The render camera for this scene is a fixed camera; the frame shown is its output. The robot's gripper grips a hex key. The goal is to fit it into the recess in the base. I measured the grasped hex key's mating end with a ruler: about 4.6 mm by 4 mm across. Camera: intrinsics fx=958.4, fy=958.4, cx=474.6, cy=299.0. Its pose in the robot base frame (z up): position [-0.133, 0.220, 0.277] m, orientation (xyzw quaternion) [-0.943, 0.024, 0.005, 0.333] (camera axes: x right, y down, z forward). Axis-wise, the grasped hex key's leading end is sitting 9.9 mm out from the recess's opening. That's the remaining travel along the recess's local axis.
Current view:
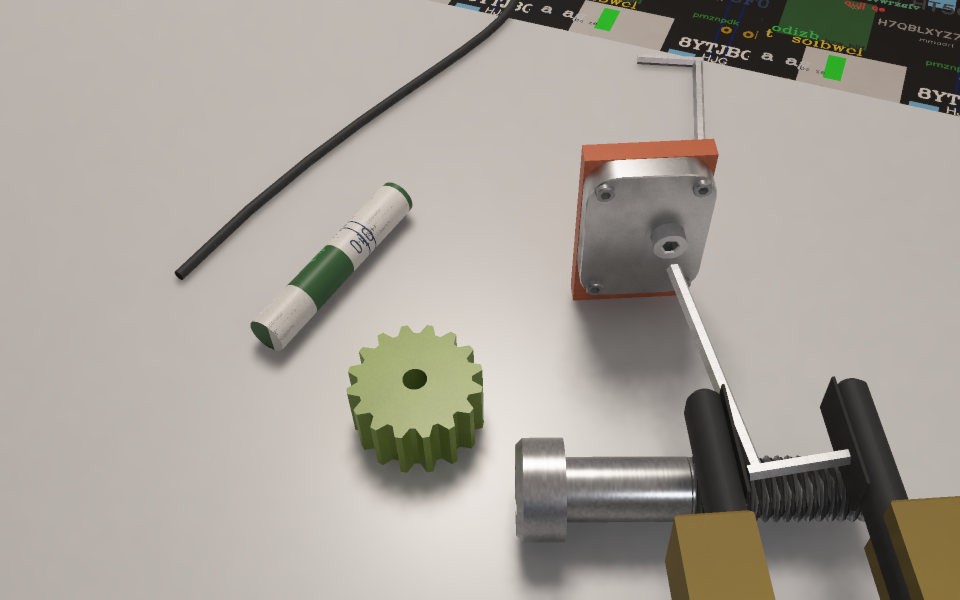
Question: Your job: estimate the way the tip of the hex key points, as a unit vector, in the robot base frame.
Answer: [-0.10, 0.99, -0.08]

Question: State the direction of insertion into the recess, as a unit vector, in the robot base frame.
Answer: [0.00, 1.00, 0.00]

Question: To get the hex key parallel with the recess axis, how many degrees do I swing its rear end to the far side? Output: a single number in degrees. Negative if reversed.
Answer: 3

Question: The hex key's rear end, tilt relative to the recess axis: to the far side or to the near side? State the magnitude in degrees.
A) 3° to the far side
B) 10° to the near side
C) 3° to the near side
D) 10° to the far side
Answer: C

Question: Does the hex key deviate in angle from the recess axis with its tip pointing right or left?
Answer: Left
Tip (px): (673, 268)
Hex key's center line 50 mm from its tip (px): (722, 390)
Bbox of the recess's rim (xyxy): [662, 242, 678, 252]
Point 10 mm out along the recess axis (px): (675, 270)
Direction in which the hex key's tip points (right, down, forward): [-0.14, -0.72, 0.68]
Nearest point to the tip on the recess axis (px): (675, 270)
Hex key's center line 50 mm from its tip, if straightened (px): (703, 400)
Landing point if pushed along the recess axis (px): (668, 245)
